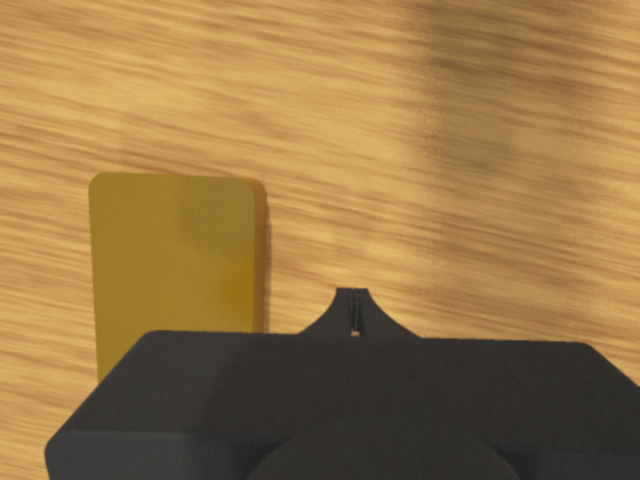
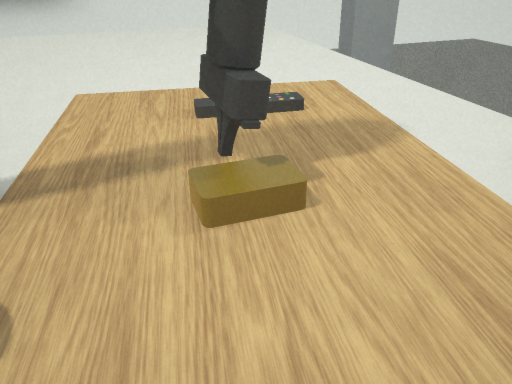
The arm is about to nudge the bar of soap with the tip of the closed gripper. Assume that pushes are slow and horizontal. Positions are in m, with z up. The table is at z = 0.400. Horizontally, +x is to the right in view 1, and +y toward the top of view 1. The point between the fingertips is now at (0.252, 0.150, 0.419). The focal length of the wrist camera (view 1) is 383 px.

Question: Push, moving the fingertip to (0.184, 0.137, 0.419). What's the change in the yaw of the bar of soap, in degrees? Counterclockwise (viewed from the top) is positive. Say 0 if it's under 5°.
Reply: -25

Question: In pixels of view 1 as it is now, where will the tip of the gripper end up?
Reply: (179, 331)

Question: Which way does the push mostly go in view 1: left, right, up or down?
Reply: left
